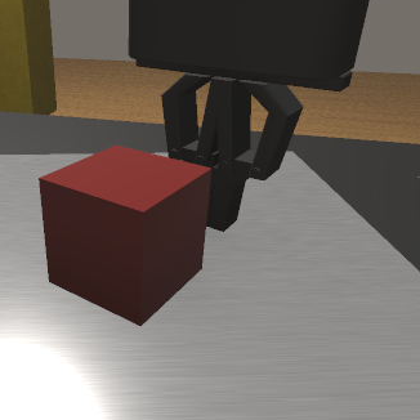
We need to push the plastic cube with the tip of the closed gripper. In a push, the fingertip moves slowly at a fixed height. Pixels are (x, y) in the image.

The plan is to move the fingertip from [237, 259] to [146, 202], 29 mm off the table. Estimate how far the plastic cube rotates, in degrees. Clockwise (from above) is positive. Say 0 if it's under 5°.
-24
